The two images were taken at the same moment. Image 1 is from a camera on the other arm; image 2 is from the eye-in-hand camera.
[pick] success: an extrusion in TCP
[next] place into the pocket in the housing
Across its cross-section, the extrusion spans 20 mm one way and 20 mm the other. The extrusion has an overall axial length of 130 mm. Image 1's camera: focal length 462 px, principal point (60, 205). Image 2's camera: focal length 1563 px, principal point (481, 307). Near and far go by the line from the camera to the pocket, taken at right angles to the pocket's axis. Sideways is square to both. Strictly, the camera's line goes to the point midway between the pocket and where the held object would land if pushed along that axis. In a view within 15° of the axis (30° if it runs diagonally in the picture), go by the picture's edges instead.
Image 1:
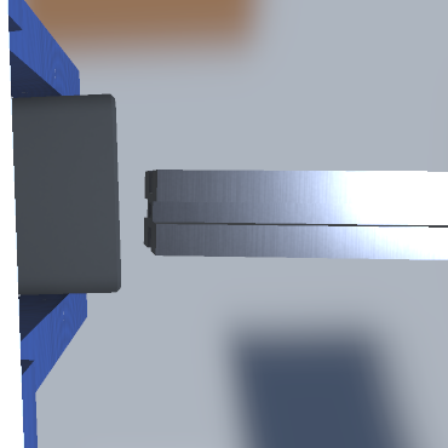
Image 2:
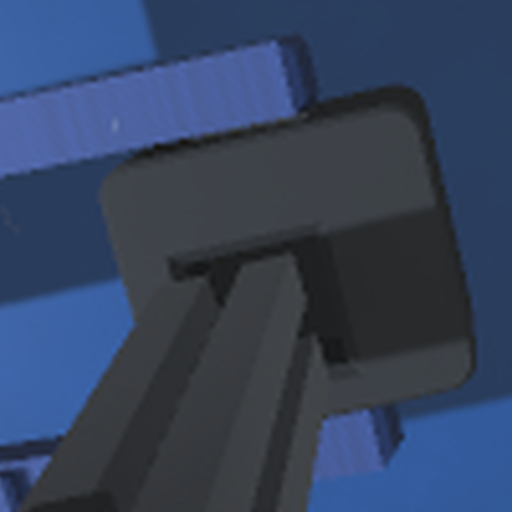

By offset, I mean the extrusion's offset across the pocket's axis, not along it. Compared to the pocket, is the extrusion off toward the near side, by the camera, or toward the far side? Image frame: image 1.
Toward the near side, 2.1 mm.

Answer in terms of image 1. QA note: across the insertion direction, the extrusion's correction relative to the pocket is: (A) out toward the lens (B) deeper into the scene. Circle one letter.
B

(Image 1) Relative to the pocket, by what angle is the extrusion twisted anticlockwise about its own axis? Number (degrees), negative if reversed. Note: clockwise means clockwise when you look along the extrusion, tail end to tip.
2

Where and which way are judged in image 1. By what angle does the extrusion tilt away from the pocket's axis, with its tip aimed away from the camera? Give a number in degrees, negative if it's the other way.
0

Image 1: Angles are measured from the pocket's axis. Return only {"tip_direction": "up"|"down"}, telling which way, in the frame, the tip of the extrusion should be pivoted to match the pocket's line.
{"tip_direction": "down"}

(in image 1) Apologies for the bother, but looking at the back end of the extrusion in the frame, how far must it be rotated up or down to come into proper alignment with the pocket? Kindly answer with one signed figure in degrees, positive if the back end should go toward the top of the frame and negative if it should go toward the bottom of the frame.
+2°

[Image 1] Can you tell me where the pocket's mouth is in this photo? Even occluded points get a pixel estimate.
(113, 210)

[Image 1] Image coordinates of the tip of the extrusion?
(149, 210)

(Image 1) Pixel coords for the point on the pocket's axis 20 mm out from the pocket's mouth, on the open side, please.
(191, 208)

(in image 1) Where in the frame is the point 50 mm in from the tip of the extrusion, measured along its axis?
(352, 212)

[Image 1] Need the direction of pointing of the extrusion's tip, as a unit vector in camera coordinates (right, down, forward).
[-1.00, -0.01, 0.04]

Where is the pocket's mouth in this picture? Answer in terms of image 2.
(265, 316)

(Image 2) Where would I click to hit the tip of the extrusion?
(244, 334)

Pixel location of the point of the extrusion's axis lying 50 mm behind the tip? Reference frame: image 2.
(197, 458)

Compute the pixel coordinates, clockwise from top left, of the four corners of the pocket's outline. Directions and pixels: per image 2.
(182, 266), (314, 236), (347, 365), (216, 394)

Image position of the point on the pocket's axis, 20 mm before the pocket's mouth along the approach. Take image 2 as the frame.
(249, 350)

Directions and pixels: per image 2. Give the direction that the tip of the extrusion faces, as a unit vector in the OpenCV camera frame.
[-0.04, -0.27, 0.96]

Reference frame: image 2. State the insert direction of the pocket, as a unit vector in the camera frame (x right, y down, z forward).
[-0.03, -0.23, 0.97]

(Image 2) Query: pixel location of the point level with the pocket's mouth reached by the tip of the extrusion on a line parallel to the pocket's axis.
(251, 319)

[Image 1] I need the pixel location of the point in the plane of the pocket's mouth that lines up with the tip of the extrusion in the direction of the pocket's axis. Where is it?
(113, 211)
